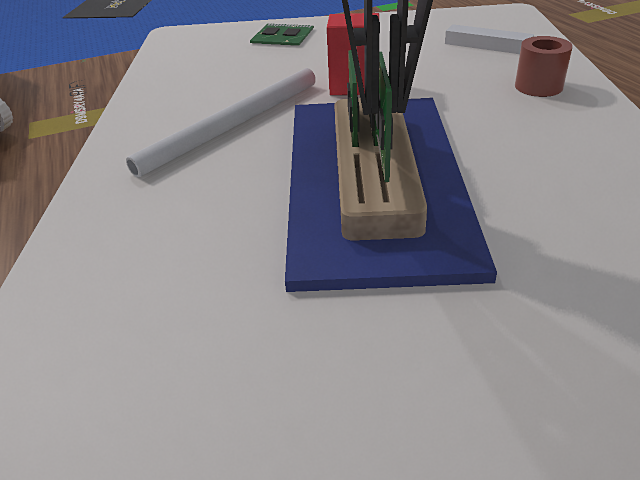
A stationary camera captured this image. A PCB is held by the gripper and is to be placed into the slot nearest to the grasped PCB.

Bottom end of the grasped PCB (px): (382, 157)
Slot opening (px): (382, 175)
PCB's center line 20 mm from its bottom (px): (383, 104)
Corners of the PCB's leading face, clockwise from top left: (376, 135), (380, 135), (389, 182), (384, 182)
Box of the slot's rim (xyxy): [375, 152, 389, 202]
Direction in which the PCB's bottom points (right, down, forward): [0.05, 0.79, 0.62]
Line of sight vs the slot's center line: 57°
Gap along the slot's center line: 7.3 mm
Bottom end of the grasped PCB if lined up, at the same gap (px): (382, 157)
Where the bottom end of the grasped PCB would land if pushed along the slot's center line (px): (382, 175)
